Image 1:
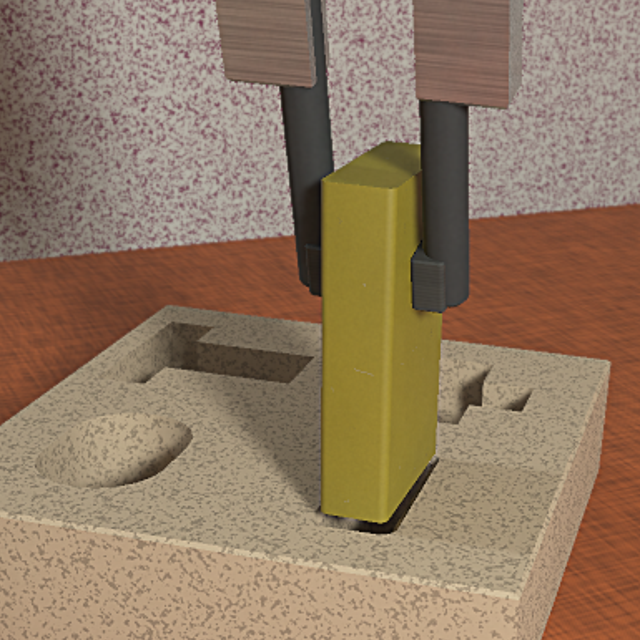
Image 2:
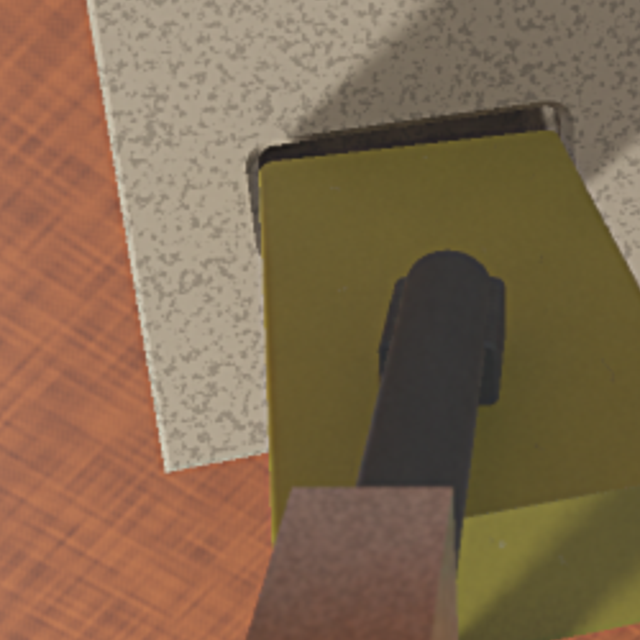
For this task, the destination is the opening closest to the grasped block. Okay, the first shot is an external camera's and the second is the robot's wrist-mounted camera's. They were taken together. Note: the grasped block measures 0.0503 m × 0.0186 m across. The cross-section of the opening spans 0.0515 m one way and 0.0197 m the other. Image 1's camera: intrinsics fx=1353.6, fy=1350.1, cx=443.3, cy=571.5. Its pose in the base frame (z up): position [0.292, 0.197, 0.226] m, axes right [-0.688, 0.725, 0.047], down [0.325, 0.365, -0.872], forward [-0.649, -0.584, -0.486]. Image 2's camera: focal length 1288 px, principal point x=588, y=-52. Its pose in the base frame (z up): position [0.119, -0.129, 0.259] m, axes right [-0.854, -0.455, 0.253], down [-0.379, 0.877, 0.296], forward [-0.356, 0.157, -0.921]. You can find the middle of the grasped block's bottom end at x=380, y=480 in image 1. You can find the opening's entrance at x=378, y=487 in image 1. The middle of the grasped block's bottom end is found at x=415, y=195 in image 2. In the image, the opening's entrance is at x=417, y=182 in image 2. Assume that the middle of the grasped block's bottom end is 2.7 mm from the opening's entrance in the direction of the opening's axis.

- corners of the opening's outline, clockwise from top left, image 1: x=370, y=447, x=434, y=456, x=387, y=532, x=316, y=521
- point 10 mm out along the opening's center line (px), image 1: x=379, y=454
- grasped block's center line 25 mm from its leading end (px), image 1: x=383, y=396
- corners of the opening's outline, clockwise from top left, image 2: x=256, y=152, x=562, y=109, x=566, y=210, x=269, y=258
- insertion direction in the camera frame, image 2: [-0.25, -0.30, 0.92]
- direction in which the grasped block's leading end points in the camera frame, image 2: [-0.25, -0.30, 0.92]
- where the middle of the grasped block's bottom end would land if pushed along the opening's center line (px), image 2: x=413, y=187
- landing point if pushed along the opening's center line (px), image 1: x=380, y=488

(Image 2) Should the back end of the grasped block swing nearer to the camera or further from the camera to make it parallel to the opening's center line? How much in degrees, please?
0 deg

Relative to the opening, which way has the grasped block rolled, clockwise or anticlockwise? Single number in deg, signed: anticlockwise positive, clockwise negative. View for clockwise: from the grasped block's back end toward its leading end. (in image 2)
-2

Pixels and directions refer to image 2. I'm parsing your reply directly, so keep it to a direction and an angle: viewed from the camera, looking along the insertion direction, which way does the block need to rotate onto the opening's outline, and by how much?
counterclockwise 2°

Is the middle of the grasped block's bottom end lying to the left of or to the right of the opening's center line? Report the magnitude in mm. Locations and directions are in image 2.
left, 0.9 mm

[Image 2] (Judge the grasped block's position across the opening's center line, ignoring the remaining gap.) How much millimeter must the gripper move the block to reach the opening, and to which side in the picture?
0.9 mm to the right
